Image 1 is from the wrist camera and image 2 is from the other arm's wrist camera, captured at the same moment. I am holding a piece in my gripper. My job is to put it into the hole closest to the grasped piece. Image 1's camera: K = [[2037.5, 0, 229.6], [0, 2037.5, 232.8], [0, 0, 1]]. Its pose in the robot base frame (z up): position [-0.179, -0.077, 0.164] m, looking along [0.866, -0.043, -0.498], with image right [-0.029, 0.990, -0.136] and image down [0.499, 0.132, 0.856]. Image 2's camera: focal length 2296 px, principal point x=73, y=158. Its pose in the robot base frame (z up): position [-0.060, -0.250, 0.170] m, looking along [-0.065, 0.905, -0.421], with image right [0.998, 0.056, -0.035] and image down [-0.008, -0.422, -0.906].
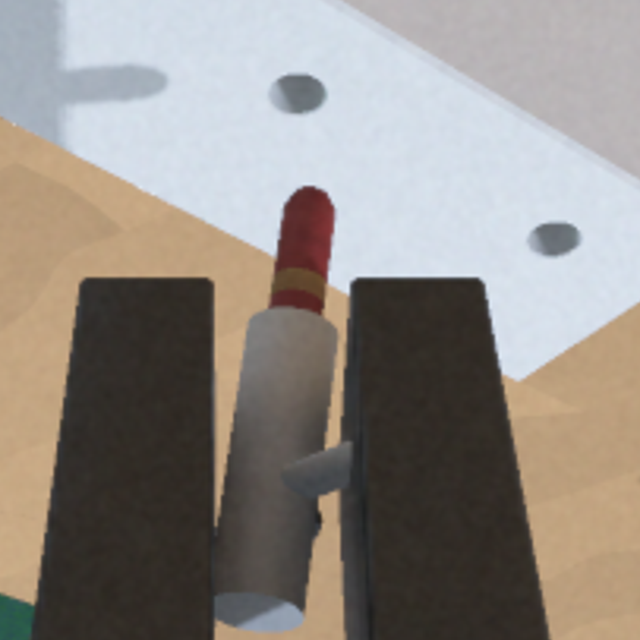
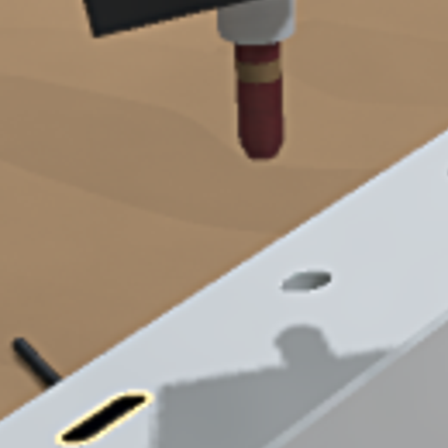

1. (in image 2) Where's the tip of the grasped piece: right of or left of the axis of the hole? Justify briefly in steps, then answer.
Tip at x=262, y=154, hole at x=305, y=281
Gap along the axis ≈ 11.4 mm
Pushed straight in, it lands at x=287, y=281
Its miss has a component of 18.7 px left
Scale that way ≈ 12.01 px/mm
Offset = 18.7 / 12.01 = 1.6 mm
=> Left

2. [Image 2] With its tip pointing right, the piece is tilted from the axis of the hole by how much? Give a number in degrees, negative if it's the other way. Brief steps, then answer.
Tip at x=262, y=154
10 mm back along its center line: x=257, y=41
If it were straight, that would be at x=239, y=38
The difference has a component of 16.5 px right
At about 12.42 px/mm, that's 16.5 / 12.42 = 1.3 mm
Its tail end leans asin(1.3 / 10) = 7° that way, so its tip points left
=> -7

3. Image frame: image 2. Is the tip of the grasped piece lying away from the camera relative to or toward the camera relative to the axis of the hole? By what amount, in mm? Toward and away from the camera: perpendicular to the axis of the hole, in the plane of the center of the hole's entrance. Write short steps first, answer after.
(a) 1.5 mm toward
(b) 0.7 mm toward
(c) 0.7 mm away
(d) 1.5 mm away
Image 2: tip at x=262, y=154, hole at x=305, y=281
Image 1: tip at x=311, y=196, hole at x=296, y=95
Let g be the gap along the axis, d the offset away from image 2's camera, and s the offset to the right in image 2
s ≈ -1.6 mm
In image 2 it looks 10.9 mm out along the axis: 0.94 g + 0.35 d = 10.9
In image 1 it looks 0.8 mm across the axis (right is positive): 1.0 d - 0.04 s = 0.8
Solving: g = 11.3 mm, d = 0.7 mm
=> c

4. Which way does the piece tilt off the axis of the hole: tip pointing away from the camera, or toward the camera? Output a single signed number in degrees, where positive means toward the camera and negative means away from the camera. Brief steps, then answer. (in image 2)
If it were straight, the piece would be seen about 73° from end-on
It's seen about 65° from end-on
Its tail end leans 73 - 65 = 8° toward the camera, so its tip points away from the camera
=> -8
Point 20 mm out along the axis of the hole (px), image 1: x=303, y=307
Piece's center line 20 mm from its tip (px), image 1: x=276, y=451
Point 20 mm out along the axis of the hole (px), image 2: x=262, y=53
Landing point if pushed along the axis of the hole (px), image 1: x=307, y=80
